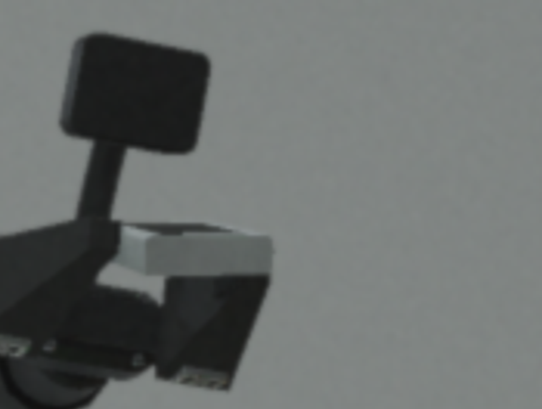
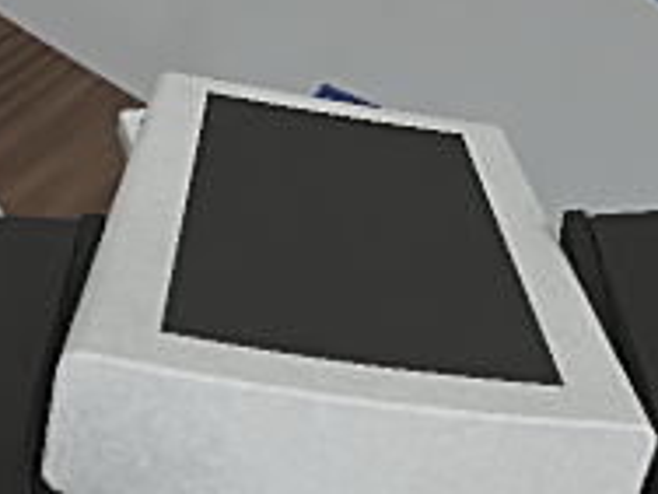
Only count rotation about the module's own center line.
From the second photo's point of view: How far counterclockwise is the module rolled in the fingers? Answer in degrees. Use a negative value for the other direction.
-11

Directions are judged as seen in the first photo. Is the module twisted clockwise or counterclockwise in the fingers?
counterclockwise

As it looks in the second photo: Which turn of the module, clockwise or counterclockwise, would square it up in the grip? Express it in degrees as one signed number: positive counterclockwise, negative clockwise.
+11

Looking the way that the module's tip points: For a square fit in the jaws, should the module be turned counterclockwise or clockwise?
counterclockwise
